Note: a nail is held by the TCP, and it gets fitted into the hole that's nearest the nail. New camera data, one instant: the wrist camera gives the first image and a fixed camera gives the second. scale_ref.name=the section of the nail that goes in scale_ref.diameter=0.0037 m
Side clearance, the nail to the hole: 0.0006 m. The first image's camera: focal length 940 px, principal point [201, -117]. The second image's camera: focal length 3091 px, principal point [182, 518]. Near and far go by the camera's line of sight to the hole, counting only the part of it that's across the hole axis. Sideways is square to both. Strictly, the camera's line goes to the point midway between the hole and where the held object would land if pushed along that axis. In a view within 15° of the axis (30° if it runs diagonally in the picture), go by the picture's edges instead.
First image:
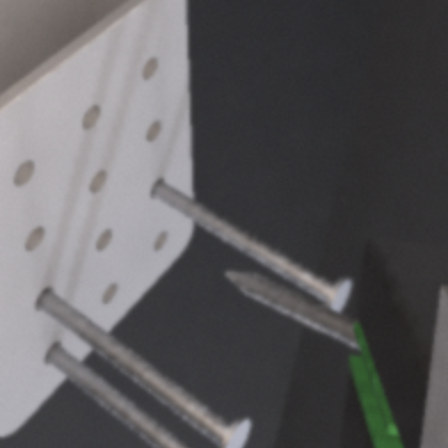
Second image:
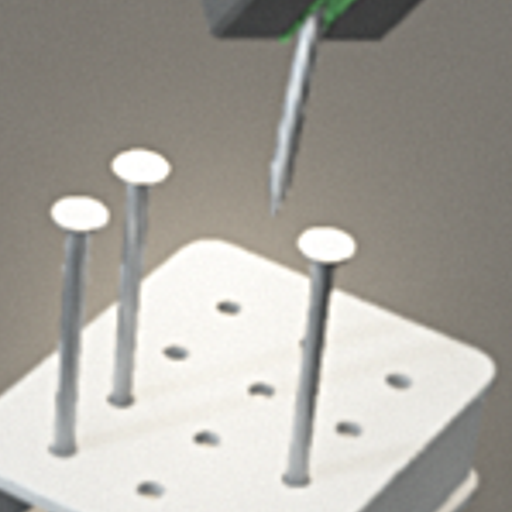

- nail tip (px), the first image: [226, 272]
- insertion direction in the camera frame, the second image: [-0.08, 0.77, 0.63]
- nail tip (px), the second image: [272, 216]
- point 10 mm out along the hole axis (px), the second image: [267, 342]
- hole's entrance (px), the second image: [261, 390]
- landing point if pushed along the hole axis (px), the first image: [89, 184]
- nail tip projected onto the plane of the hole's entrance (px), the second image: [253, 381]
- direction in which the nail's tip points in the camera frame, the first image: [-0.74, -0.08, 0.67]
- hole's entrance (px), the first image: [98, 181]
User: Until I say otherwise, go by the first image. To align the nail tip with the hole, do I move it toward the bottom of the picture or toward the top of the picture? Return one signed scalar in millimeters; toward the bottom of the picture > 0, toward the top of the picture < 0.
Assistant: -1.4
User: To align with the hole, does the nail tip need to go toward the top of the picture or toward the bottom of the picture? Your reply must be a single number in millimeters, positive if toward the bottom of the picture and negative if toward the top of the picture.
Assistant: -1.4
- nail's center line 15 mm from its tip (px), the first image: [294, 304]
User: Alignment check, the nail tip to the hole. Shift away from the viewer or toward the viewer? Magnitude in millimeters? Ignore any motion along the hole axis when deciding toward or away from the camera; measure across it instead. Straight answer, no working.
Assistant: away, 2.5 mm
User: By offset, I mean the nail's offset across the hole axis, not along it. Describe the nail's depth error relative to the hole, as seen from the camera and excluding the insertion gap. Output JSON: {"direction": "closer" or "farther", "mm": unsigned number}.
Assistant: {"direction": "closer", "mm": 2.5}
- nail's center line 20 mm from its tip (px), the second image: [296, 101]
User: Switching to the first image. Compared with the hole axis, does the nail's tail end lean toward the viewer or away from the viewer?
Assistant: toward
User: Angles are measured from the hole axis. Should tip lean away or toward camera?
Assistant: toward
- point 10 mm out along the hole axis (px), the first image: [135, 205]
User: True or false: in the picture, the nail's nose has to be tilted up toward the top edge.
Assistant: True
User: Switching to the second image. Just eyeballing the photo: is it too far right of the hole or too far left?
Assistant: It's too far left.
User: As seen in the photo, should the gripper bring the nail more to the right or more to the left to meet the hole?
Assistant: It should bring it more to the right.
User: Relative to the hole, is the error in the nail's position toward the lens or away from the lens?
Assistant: Away from the lens
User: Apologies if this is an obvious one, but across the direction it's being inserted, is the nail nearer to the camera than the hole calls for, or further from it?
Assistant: further
